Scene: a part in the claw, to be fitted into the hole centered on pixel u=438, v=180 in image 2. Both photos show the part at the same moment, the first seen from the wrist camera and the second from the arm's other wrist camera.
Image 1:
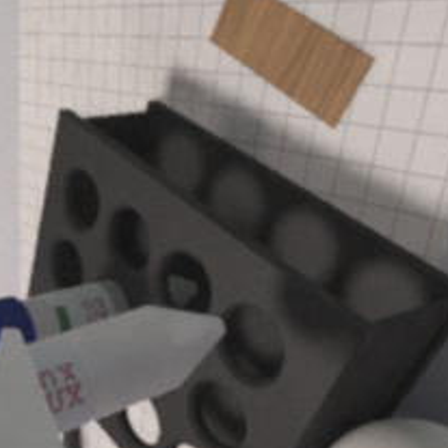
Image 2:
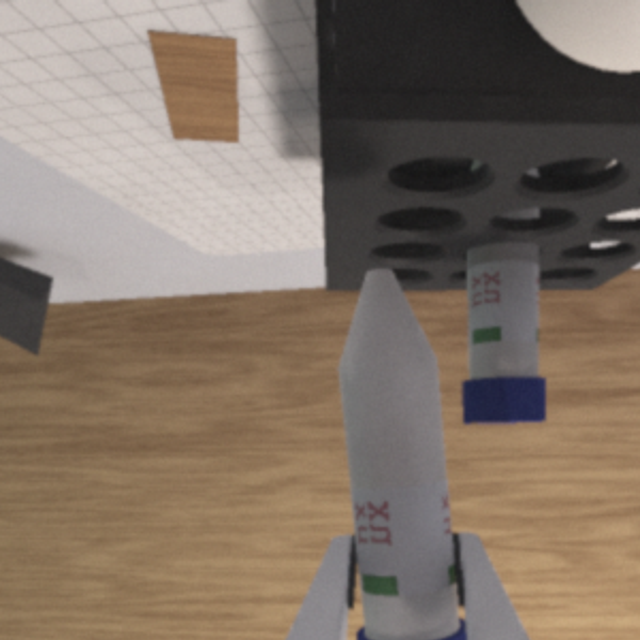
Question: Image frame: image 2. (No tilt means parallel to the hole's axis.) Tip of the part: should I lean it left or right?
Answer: Right.
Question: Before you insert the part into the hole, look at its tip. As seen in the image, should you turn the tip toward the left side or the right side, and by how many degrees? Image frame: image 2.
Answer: The right side, 3.8 degrees
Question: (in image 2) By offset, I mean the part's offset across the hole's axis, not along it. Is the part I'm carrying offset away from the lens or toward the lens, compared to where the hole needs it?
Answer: It's offset toward the lens.
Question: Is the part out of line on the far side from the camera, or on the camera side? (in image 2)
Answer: On the camera side, 4 mm.
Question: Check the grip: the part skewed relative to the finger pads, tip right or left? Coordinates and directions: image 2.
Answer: left
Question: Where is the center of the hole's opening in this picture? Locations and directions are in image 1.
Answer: (248, 345)
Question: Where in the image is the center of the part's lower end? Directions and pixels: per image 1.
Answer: (217, 326)
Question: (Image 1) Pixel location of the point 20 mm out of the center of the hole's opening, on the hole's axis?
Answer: (199, 361)
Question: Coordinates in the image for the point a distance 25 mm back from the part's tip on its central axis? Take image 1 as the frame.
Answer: (145, 352)
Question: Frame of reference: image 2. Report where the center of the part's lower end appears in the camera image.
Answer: (379, 271)
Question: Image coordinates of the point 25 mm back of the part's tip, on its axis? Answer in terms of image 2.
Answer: (389, 379)
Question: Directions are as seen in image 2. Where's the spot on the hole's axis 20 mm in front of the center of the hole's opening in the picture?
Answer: (439, 268)
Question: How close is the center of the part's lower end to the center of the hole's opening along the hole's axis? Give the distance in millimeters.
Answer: 21 mm
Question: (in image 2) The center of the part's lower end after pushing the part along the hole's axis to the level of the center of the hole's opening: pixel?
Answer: (376, 177)
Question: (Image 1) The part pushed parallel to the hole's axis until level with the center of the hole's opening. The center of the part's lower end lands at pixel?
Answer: (270, 311)
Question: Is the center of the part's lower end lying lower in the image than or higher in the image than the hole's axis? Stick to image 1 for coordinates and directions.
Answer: higher
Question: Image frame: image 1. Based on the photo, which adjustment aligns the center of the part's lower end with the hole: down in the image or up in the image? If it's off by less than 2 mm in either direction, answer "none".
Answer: down
